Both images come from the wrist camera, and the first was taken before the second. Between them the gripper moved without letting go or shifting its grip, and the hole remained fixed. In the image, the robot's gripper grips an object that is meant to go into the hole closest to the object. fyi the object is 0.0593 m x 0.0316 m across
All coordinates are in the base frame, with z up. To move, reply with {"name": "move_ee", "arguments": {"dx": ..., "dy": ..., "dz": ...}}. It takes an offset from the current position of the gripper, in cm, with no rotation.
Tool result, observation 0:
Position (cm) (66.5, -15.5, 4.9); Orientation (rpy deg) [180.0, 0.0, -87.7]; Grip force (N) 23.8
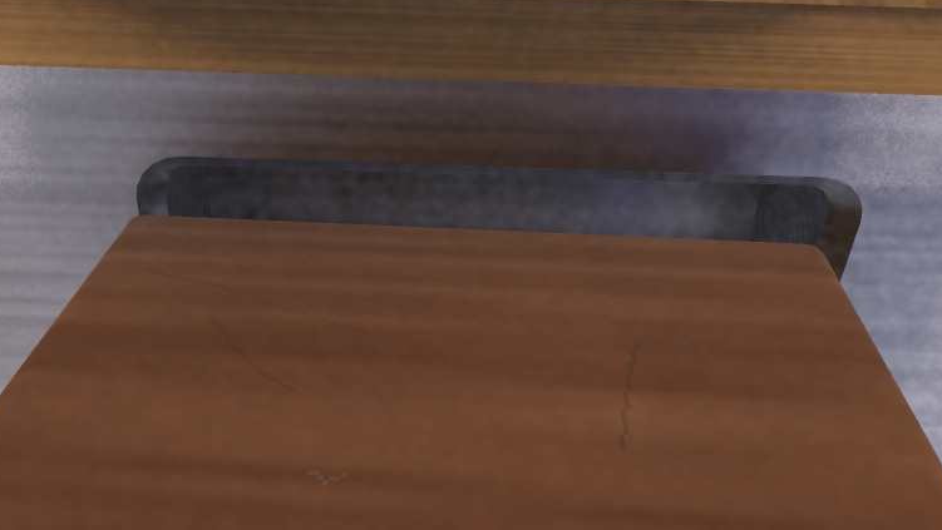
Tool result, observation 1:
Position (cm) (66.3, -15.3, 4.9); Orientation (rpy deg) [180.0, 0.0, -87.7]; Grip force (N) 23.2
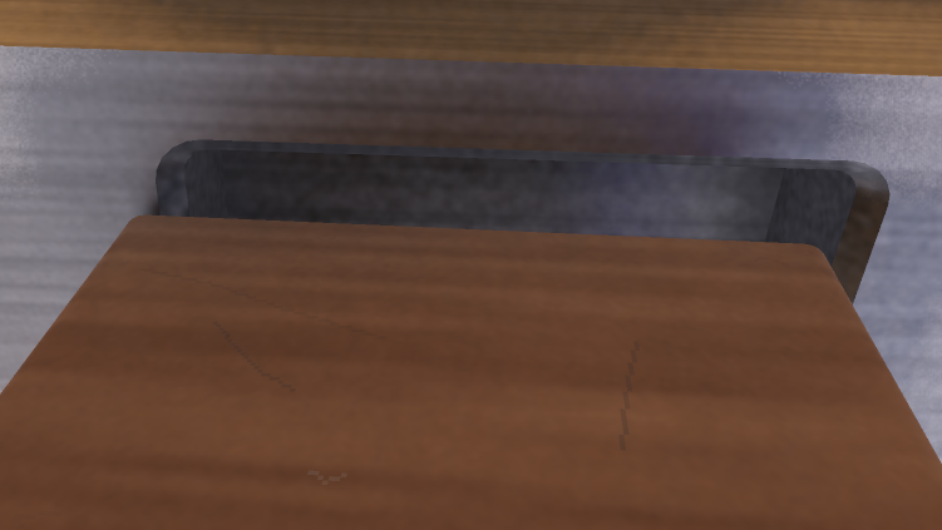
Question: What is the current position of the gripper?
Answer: (66.3, -15.3, 4.9)
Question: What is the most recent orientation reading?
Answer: [180.0, 0.0, -87.7]
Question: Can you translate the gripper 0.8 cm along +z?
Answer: {"name": "move_ee", "arguments": {"dx": 0.0, "dy": 0.0, "dz": 0.8}}
